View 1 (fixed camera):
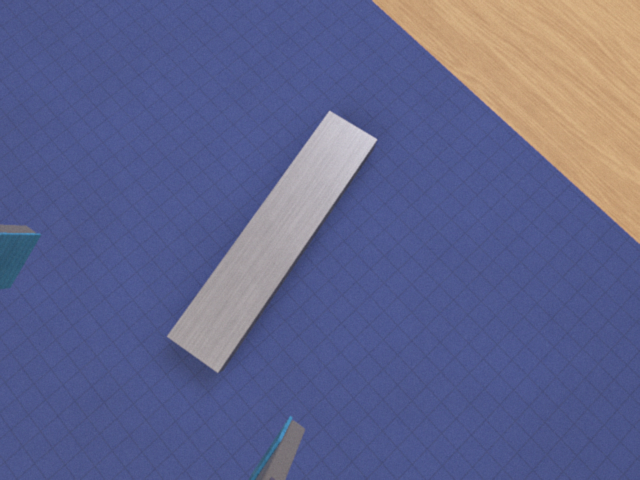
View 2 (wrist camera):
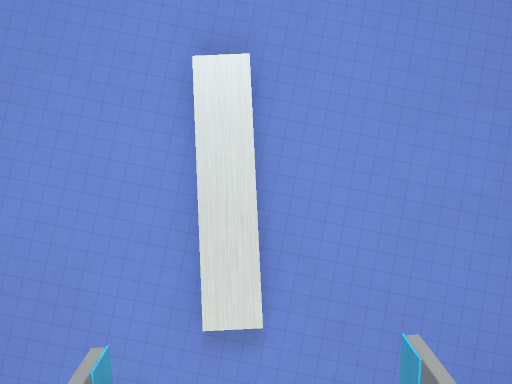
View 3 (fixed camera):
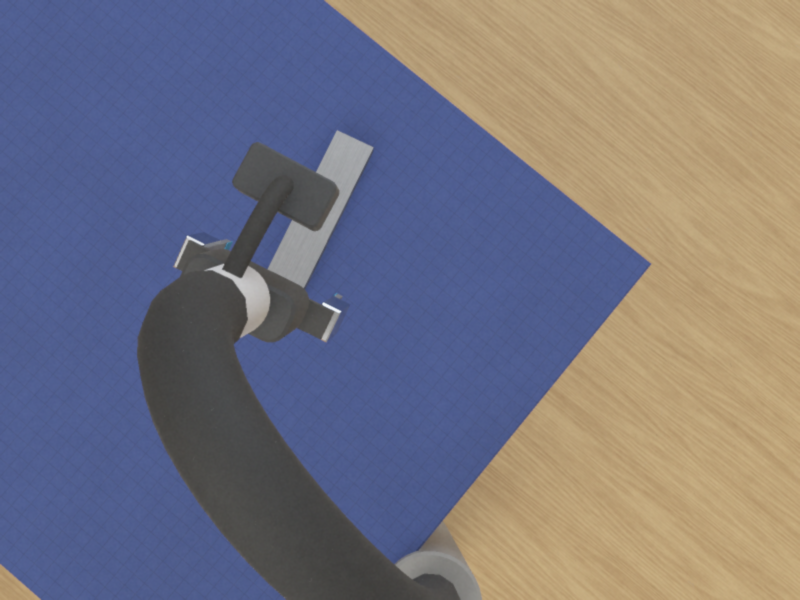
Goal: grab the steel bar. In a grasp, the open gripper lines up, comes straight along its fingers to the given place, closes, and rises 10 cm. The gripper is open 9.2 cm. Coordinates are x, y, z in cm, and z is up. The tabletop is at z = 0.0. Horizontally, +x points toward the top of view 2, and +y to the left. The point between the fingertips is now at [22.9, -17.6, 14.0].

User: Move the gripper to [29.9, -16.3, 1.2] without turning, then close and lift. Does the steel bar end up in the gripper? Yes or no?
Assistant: Yes
